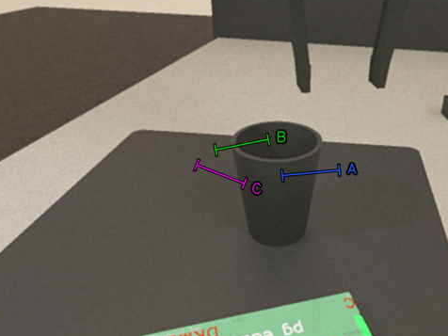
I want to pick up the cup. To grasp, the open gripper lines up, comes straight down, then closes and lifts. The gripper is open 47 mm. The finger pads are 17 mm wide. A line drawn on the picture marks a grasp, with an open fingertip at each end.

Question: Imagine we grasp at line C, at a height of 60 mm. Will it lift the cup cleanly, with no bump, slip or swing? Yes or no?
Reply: No
